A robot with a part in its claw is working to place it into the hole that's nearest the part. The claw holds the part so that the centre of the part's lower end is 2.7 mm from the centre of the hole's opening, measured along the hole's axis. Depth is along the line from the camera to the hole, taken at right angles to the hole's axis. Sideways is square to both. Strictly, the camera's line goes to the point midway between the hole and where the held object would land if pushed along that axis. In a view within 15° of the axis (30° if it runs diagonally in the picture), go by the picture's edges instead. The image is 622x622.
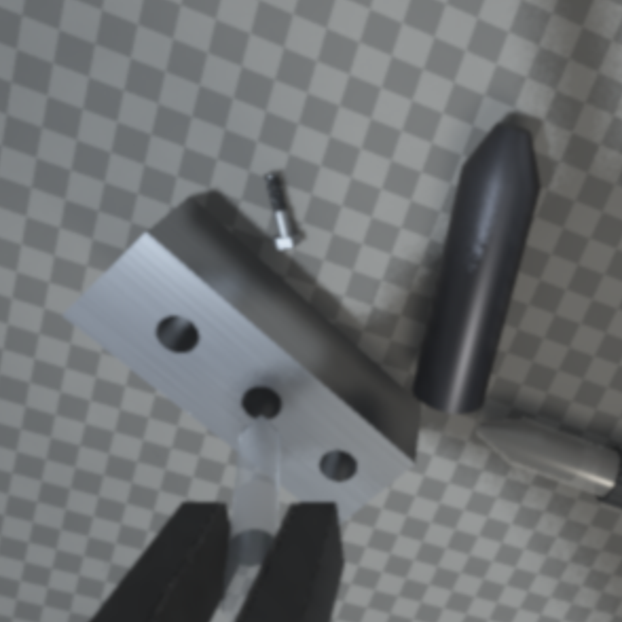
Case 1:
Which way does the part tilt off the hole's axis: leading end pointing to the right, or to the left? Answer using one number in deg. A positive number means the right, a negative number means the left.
-10

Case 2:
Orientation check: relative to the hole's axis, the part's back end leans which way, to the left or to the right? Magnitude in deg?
Right, 10°

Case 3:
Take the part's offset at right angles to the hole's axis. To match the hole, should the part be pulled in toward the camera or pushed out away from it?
Pulled in

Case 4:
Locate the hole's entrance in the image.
x=261, y=403

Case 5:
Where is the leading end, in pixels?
x=261, y=420

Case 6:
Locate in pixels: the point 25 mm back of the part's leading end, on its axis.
x=257, y=477

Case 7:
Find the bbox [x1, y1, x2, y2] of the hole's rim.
[241, 385, 282, 420]

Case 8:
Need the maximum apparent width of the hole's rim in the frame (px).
42 px

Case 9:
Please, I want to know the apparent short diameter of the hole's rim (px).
34 px

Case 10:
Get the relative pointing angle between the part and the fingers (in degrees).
16°

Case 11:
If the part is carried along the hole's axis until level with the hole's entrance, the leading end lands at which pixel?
x=263, y=414
